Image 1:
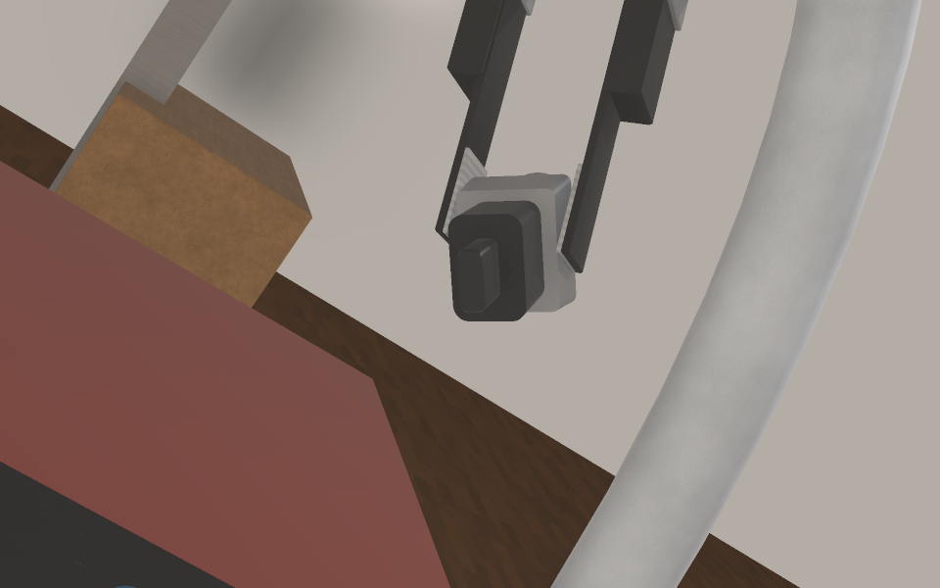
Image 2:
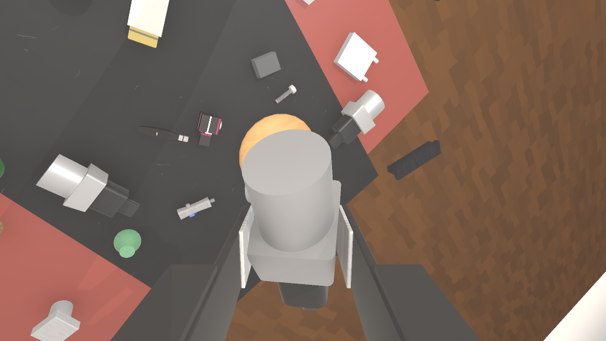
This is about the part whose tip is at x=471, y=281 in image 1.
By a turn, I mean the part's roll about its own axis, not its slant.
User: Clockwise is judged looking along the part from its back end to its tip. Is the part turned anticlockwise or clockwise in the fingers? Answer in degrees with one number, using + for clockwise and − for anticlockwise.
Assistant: +9

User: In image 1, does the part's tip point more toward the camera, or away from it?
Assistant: Toward

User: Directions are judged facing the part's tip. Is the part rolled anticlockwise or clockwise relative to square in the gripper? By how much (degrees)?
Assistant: 9 degrees anticlockwise
